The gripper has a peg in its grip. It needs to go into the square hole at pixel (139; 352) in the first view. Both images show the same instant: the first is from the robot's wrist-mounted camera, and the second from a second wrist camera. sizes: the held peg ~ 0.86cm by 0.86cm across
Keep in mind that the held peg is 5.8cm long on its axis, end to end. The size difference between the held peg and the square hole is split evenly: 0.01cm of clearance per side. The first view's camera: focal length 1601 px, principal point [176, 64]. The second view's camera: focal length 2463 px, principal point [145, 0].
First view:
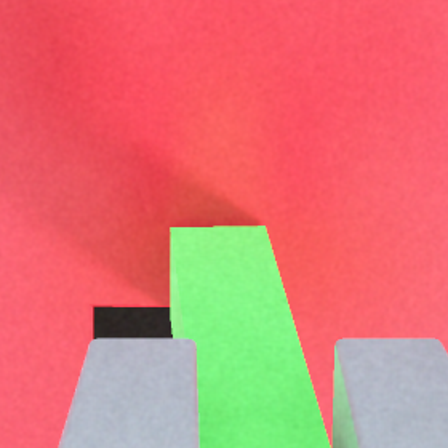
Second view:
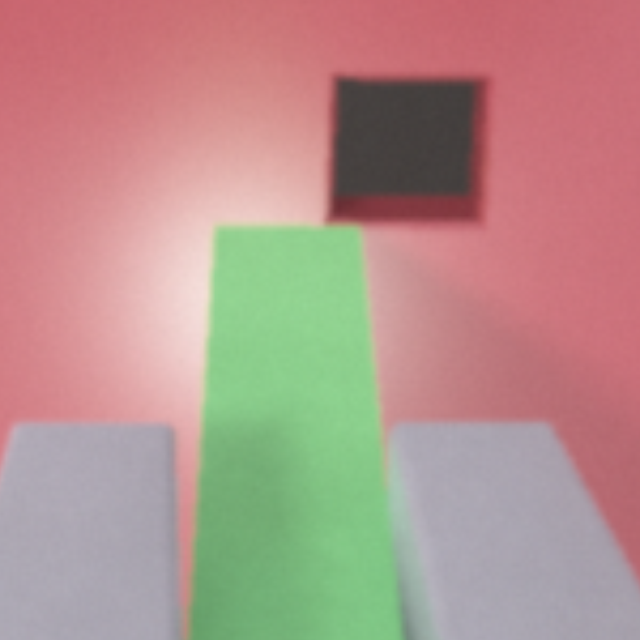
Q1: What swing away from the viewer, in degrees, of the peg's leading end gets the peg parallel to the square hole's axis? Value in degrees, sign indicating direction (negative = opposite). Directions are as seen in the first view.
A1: 0
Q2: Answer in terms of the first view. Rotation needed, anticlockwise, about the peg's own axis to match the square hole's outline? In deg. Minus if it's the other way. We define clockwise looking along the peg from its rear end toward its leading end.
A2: -1
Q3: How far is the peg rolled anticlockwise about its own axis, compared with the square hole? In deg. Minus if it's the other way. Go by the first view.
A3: 1
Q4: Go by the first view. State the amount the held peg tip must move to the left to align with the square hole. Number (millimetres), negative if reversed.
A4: 7
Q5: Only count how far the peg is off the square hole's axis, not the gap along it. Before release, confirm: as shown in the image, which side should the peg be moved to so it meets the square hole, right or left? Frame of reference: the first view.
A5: Left
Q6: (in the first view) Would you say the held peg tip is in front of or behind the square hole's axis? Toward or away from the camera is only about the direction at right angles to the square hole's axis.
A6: In front
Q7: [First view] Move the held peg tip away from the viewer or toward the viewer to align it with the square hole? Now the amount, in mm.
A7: Away, 8 mm
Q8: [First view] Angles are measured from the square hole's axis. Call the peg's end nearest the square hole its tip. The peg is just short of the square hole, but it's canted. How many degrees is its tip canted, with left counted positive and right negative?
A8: +3°
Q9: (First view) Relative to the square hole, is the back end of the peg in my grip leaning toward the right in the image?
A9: Yes
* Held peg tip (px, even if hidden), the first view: [217, 269]
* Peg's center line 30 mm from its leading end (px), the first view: [248, 426]
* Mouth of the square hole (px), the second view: [409, 152]
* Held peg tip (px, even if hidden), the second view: [285, 290]
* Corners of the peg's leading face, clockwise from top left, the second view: [221, 228], [351, 230], [348, 351], [220, 349]
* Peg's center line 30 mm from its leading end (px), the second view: [289, 526]
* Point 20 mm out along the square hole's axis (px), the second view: [450, 279]
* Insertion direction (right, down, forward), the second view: [0.00, -0.26, 0.96]
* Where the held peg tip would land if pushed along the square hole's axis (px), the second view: [285, 288]
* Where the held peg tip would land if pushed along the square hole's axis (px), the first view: [216, 267]
